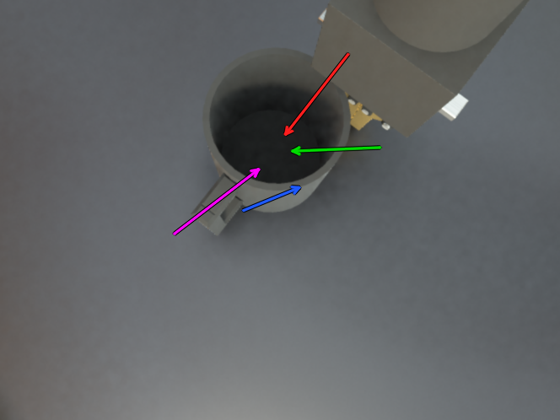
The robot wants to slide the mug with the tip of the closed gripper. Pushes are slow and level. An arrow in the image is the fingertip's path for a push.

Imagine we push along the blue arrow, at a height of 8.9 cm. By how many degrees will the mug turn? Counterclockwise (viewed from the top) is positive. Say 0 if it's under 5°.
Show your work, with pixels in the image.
The push goes from (243, 210) to (299, 187).
In the image, it goes mostly right.
The center of mass is at (266, 151). Projected to the push's height, it's at (268, 132).
The push's line passes below the center of mass.
Pushing right, below the center of mass, turns it counterclockwise.
Answer: 28
